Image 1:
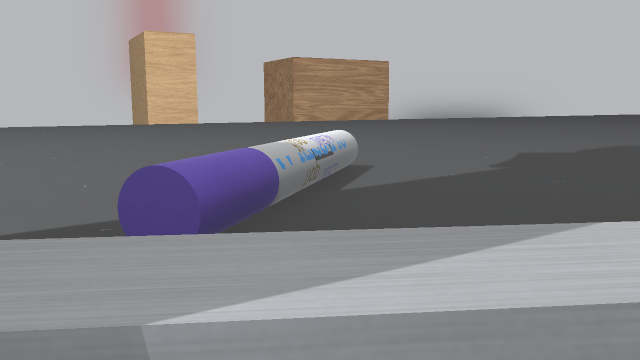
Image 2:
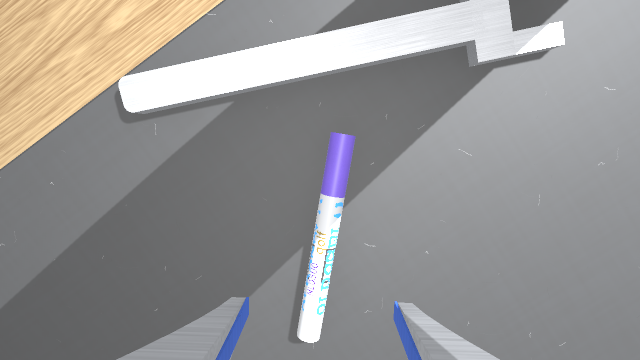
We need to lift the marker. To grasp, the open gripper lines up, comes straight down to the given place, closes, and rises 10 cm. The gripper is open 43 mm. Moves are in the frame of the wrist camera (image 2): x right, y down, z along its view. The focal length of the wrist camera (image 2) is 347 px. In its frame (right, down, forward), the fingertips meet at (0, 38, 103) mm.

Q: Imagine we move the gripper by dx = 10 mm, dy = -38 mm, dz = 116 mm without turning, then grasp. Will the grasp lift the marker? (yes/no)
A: no
